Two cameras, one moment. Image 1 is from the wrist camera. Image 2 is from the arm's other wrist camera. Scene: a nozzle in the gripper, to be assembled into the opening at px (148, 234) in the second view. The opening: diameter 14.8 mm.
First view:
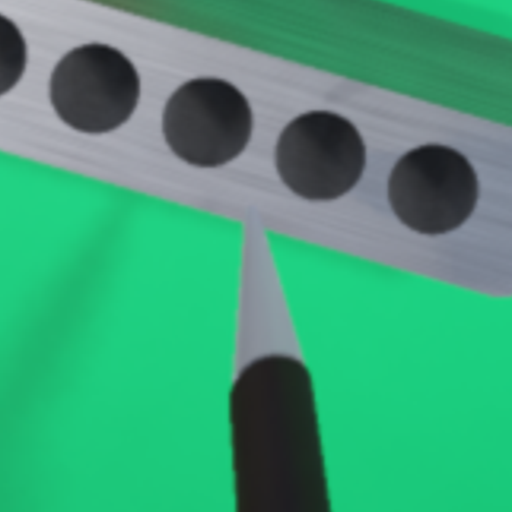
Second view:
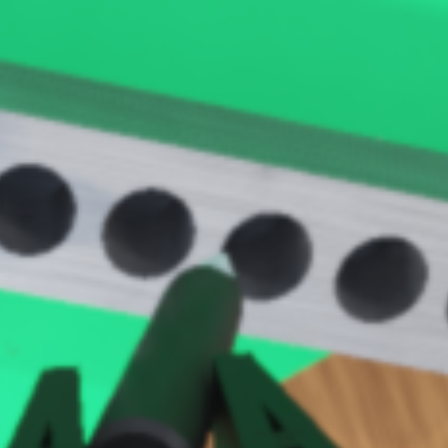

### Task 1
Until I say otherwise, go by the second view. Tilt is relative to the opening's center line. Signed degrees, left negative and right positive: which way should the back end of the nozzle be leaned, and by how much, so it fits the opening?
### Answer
+9°
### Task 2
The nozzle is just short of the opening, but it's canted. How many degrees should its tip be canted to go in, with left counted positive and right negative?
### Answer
+9°
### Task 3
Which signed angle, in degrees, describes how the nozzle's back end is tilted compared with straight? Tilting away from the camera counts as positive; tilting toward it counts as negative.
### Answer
-13°
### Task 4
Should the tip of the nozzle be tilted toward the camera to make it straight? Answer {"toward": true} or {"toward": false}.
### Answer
{"toward": true}
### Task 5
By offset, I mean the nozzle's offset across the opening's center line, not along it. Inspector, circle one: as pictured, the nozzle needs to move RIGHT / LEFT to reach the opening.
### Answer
Left
